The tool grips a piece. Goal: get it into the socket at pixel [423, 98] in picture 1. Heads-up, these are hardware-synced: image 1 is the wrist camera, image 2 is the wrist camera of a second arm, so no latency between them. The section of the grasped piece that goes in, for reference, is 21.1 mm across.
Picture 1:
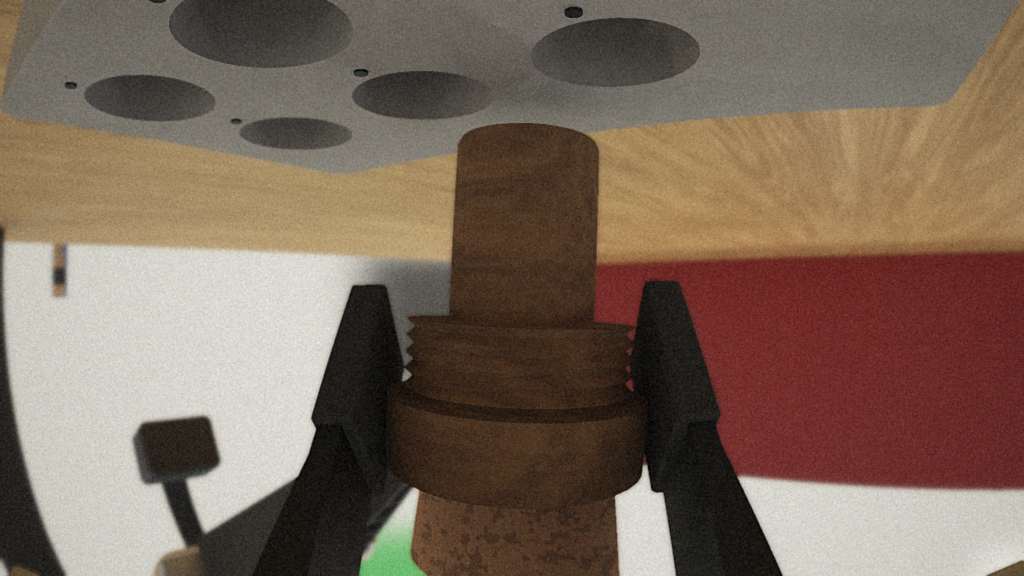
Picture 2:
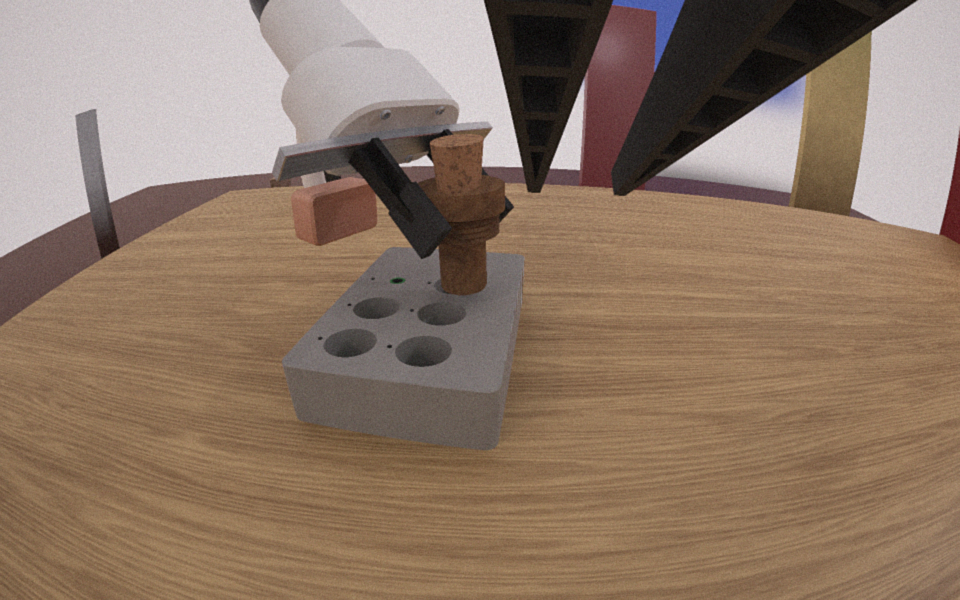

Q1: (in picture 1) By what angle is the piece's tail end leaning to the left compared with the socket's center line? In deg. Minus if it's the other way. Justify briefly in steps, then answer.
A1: Tip at (528, 143)
50 mm back along its center line: (513, 476)
If it were straight, that would be at (532, 476)
The difference has a component of 18.5 px to the left
At about 6.62 px/mm, that's 18.5 / 6.62 = 2.8 mm
Its tail end leans asin(2.8 / 50) = 3° that way, so its tip points to the right
Answer: +3
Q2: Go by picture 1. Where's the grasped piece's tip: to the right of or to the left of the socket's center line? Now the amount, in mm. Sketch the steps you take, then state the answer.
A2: Tip at (528, 143), socket at (423, 98)
Gap along the axis ≈ 7.9 mm
Pushed straight in, it lands at (527, 94)
Its miss has a component of 105.0 px to the right
Scale that way ≈ 6.55 px/mm
Offset = 105.0 / 6.55 = 16.0 mm
Answer: 16.0 mm right
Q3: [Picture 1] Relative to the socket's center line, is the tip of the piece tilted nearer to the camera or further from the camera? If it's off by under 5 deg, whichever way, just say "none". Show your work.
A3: Tip at (528, 143)
50 mm back along its center line: (513, 476)
If it were straight, that would be at (532, 476)
The difference has a component of 0.1 px nearer to the camera
At about 2.2 px/mm, that's 0.1 / 2.2 = 0.0 mm
Its tail end leans asin(0.0 / 50) = 0° that way
Answer: none
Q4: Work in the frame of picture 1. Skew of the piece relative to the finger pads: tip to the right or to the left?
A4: Right
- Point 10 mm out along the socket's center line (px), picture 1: (421, 160)
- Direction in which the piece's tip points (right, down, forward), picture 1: [0.04, -1.00, 0.01]
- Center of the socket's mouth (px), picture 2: (441, 313)
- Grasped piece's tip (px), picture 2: (464, 285)
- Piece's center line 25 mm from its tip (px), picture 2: (461, 234)
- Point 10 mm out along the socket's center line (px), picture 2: (441, 292)
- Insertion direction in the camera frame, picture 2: [-0.01, 0.90, 0.44]
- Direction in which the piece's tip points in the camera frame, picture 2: [0.03, 0.88, 0.48]
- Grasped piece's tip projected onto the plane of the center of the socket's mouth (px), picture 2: (464, 300)
